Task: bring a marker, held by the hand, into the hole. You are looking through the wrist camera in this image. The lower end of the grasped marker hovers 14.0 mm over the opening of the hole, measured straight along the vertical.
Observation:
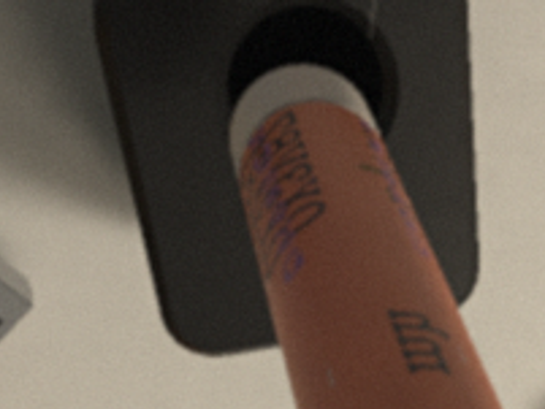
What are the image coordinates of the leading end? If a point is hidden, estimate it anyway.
(300, 135)
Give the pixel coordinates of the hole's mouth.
(308, 94)
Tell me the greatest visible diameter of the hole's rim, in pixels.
162 px
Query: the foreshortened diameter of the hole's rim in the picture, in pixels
157 px
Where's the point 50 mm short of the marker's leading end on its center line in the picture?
(384, 375)
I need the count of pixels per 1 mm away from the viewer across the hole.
8.6
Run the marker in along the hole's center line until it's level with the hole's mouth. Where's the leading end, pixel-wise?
(284, 87)
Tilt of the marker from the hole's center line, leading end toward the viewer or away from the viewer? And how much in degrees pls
0 degrees
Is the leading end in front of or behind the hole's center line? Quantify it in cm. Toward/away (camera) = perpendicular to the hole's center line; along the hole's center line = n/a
in front, 0.17 cm
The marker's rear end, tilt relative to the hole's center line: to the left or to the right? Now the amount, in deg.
0 degrees
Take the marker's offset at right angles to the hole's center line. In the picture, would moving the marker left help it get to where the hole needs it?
No
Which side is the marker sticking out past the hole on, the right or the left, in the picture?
left
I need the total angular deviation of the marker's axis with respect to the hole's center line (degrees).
0 degrees
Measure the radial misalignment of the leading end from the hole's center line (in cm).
0.29 cm
